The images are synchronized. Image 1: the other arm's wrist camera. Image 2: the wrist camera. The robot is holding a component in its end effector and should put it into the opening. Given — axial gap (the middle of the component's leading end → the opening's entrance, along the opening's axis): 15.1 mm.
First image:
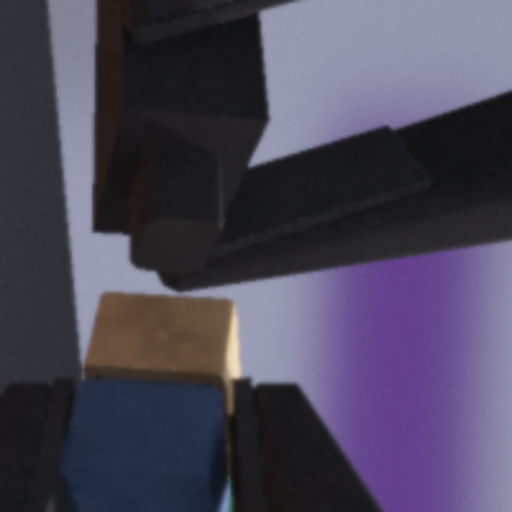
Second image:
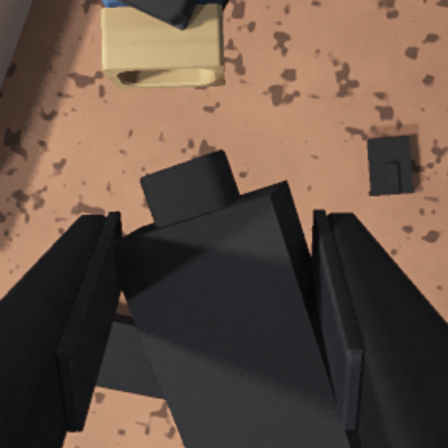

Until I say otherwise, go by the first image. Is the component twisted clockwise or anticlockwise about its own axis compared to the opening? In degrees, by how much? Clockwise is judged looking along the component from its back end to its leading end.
16.2° anticlockwise
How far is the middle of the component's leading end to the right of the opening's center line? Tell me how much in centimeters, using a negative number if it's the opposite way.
-0.2
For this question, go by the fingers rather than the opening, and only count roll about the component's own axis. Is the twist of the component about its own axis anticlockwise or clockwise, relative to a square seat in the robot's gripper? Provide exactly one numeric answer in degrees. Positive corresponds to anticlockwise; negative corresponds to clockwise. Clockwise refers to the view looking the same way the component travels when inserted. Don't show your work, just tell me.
14.7
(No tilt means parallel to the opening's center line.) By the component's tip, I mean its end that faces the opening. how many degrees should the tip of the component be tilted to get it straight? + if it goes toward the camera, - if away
+15.4°
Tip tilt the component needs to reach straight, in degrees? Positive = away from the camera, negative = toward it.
-15.4°
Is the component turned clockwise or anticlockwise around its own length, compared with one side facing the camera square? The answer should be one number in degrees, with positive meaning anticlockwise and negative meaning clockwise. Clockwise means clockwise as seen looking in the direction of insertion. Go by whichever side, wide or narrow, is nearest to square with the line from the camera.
11.4
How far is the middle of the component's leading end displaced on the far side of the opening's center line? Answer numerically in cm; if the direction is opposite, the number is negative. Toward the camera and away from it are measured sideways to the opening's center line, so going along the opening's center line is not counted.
-0.2
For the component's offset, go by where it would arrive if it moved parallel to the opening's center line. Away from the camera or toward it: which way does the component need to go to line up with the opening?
away
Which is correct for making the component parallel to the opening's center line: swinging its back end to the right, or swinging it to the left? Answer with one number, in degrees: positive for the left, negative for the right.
-11.4
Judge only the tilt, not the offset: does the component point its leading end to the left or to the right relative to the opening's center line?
right
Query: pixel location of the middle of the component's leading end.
[175, 247]
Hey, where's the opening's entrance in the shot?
[173, 351]
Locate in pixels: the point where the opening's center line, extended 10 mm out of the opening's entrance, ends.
[185, 288]
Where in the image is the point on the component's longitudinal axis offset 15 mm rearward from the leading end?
[171, 144]
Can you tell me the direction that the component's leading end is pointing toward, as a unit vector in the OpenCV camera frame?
[0.03, 0.93, -0.38]
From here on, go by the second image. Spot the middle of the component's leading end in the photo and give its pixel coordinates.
[181, 163]
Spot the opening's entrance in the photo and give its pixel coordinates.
[167, 78]
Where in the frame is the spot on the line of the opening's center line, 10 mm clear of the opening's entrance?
[168, 133]
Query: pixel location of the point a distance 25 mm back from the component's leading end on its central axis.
[227, 292]
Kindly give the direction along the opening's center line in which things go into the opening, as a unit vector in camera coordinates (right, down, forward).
[-0.03, -1.00, 0.06]
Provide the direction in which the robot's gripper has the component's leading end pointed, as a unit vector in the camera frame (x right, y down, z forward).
[-0.33, -0.94, -0.09]
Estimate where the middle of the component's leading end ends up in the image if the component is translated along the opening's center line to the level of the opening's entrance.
[179, 80]
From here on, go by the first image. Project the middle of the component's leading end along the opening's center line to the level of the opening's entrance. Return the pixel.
[156, 340]
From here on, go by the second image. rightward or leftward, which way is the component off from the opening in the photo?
rightward
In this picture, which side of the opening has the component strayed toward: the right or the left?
It has strayed toward the right.
